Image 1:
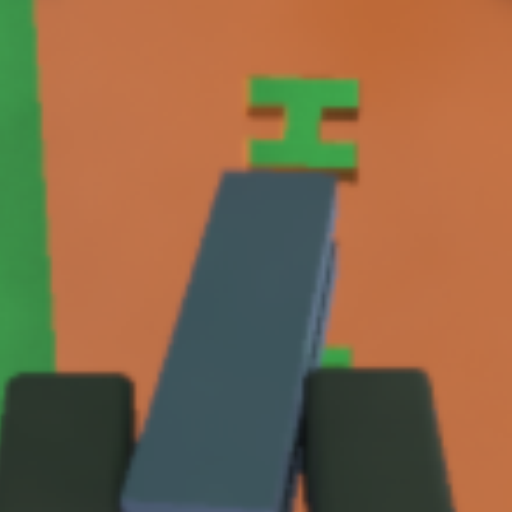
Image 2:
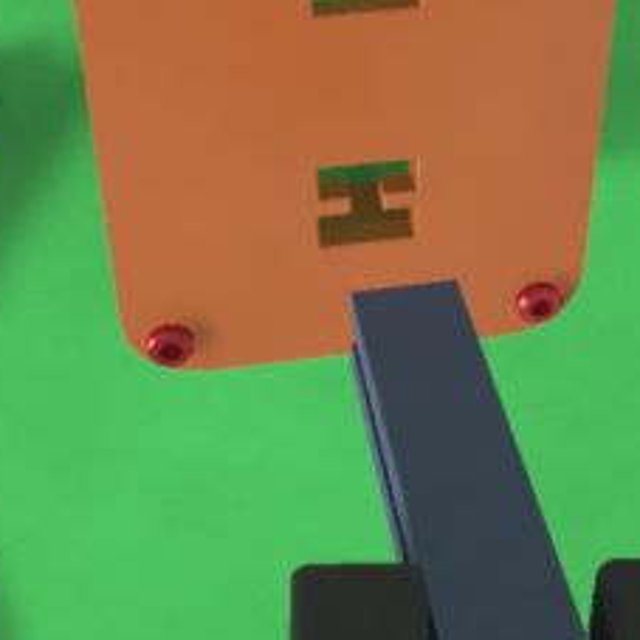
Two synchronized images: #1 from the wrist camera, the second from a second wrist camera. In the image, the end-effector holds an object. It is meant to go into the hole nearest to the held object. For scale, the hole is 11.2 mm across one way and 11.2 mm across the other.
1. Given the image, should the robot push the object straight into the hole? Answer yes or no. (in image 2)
Yes. It's lined up and straight, so guide it straight in.

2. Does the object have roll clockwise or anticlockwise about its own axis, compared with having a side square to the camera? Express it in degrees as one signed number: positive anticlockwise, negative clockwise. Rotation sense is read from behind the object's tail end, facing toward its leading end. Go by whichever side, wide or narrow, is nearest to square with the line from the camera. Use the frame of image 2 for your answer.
-12.8

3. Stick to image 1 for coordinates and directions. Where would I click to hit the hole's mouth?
[300, 130]

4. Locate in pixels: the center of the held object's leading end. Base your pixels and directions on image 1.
[281, 219]

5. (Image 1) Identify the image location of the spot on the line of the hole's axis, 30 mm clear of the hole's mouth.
[268, 271]

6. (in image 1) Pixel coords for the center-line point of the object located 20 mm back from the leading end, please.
[255, 326]

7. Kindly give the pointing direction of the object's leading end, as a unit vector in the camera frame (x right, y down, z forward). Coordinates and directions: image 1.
[0.14, -0.50, 0.86]

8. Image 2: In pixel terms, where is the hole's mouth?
[368, 204]

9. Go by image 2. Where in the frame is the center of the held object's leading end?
[401, 320]

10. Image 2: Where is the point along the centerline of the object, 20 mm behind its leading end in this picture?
[449, 480]

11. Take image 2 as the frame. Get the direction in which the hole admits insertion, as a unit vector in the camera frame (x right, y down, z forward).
[-0.13, -0.52, 0.84]

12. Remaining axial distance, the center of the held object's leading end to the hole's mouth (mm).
19.3 mm

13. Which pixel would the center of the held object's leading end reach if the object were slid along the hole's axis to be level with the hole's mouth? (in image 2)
[368, 202]

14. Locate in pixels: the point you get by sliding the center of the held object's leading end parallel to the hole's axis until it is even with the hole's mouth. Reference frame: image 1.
[300, 133]
